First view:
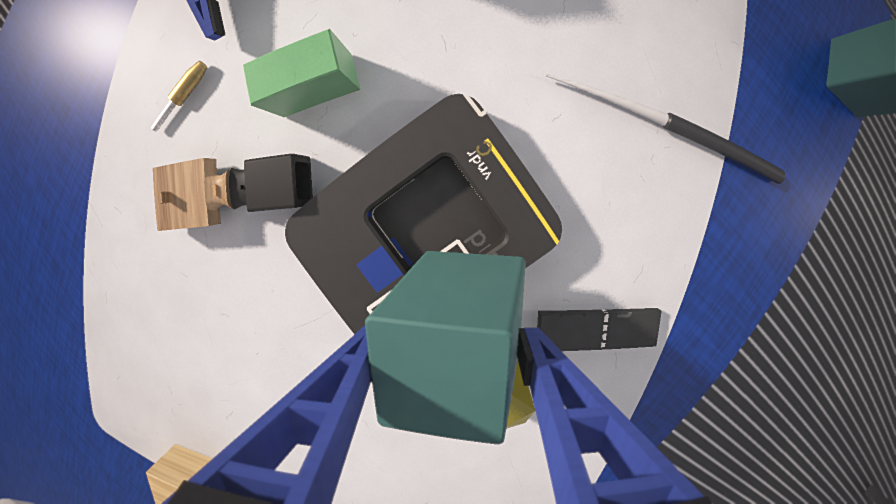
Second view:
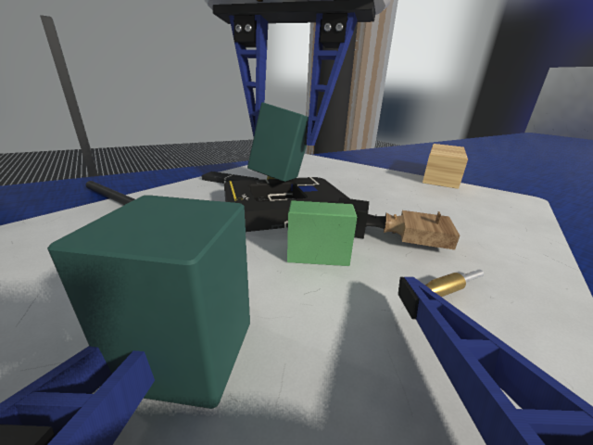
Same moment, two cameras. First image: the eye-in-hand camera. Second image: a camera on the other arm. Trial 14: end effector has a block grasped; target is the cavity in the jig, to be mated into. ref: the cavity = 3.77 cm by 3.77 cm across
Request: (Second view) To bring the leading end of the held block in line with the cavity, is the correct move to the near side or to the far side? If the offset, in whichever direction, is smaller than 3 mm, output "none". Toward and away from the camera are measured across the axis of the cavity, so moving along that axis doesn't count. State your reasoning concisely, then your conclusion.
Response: Leading end at (273, 173), cavity at (276, 190)
Gap along the axis ≈ 5.9 mm
Pushed straight in, it lands at (273, 179)
Its miss has a component of 10.9 px to the far side
Scale that way ≈ 0.38 px/mm
Offset = 10.9 / 0.38 = 28.7 mm
Answer: near side
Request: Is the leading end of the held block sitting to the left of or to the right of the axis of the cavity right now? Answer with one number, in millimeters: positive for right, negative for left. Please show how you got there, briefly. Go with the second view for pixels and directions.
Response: Leading end at (273, 173), cavity at (276, 190)
Gap along the axis ≈ 5.9 mm
Pushed straight in, it lands at (273, 179)
Its miss has a component of 3.2 px left
Scale that way ≈ 1.22 px/mm
Offset = 3.2 / 1.22 = 2.6 mm
Answer: -2.6
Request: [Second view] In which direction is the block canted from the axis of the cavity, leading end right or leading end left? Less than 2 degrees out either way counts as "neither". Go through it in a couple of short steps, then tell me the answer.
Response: Leading end at (273, 173)
50 mm back along its center line: (288, 113)
If it were straight, that would be at (273, 110)
The difference has a component of 15.5 px right
At about 1.27 px/mm, that's 15.5 / 1.27 = 12.2 mm
Its rear end leans asin(12.2 / 50) = 14° that way, so its leading end points left
Answer: left
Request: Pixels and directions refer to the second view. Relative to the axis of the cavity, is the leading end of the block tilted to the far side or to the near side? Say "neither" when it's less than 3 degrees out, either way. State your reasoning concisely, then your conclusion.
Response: If it were straight, the block would be seen about 74° from end-on
It's seen about 79° from end-on
Its rear end leans 79 - 74 = 5° to the far side, so its leading end points to the near side
Answer: near side
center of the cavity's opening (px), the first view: (435, 225)
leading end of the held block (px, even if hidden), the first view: (473, 300)
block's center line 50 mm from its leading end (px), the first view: (438, 383)
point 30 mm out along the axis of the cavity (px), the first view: (429, 236)
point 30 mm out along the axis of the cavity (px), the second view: (276, 151)
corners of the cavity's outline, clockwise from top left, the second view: (248, 184), (293, 182), (307, 197), (256, 201)
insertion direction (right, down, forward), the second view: [-0.05, 0.90, 0.44]
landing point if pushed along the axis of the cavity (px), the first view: (473, 295)
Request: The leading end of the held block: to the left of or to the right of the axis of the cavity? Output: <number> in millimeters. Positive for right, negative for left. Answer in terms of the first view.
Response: +13.6
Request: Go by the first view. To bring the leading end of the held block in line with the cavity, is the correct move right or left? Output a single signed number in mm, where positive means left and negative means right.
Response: +13.6
